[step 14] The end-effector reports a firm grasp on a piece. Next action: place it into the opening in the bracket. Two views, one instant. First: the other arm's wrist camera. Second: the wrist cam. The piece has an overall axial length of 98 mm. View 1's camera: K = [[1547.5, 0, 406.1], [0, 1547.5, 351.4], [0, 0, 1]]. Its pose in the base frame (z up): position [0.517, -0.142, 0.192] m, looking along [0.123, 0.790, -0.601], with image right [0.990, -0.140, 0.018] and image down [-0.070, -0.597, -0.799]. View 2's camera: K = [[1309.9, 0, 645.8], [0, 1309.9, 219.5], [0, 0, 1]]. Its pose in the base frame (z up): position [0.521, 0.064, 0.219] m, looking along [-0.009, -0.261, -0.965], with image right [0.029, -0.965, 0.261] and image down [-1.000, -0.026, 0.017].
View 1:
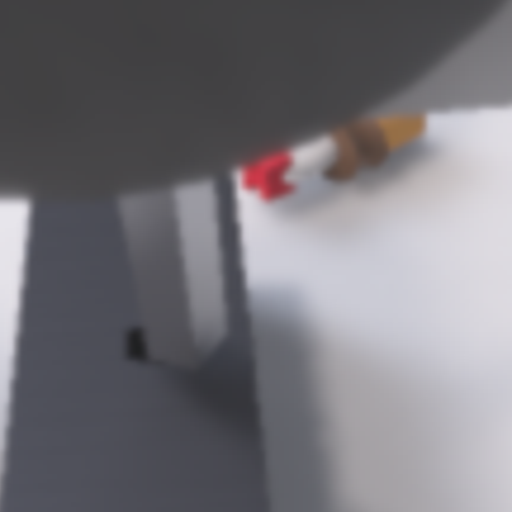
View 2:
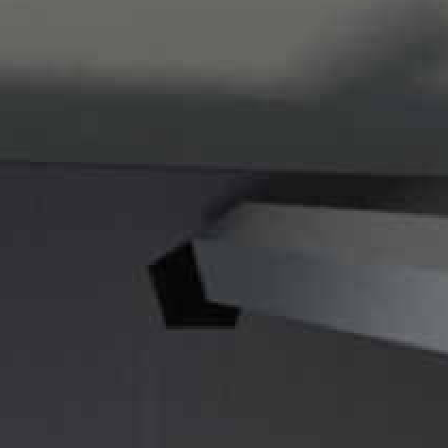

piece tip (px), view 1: (183, 335)
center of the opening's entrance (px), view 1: (160, 342)
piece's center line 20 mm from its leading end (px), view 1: (175, 276)
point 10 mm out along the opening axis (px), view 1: (156, 294)
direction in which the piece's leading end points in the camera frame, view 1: [-0.06, 0.46, 0.89]
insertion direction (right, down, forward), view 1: [-0.02, 0.80, 0.60]
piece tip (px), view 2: (239, 256)
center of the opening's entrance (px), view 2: (201, 284)
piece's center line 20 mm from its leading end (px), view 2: (309, 266)
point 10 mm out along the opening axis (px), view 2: (196, 289)
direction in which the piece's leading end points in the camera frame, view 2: [-0.66, -0.04, 0.75]
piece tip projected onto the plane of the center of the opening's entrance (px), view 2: (241, 254)
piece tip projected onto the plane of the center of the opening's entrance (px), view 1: (185, 358)

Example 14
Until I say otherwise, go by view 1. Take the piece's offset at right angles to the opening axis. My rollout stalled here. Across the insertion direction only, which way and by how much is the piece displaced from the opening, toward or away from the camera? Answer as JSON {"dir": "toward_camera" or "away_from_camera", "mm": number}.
{"dir": "toward_camera", "mm": 5.1}

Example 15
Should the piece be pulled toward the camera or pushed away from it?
pushed

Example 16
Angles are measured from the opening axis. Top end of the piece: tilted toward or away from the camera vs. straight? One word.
toward

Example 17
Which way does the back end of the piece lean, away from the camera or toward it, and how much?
Toward the camera, 26 degrees.

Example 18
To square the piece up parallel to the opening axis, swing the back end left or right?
right

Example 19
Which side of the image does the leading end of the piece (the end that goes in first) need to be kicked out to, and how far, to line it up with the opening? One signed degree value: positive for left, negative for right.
2°

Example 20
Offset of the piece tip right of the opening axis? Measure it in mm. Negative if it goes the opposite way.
3.9

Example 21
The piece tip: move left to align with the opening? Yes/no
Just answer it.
yes

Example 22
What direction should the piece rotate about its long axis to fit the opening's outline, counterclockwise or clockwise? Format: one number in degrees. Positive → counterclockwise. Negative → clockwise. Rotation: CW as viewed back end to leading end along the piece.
1

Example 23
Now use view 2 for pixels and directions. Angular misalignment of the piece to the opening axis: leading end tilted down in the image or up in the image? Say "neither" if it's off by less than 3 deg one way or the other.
neither

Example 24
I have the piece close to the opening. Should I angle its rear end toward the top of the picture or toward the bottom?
Top
